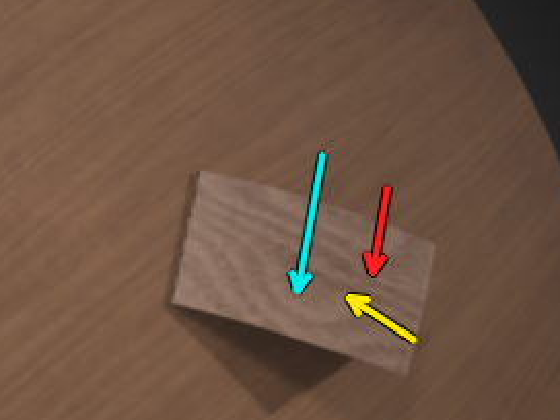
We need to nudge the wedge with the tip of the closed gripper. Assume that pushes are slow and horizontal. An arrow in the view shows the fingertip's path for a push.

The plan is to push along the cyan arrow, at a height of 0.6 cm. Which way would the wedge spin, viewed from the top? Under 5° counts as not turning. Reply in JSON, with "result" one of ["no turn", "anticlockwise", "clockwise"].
{"result": "anticlockwise"}
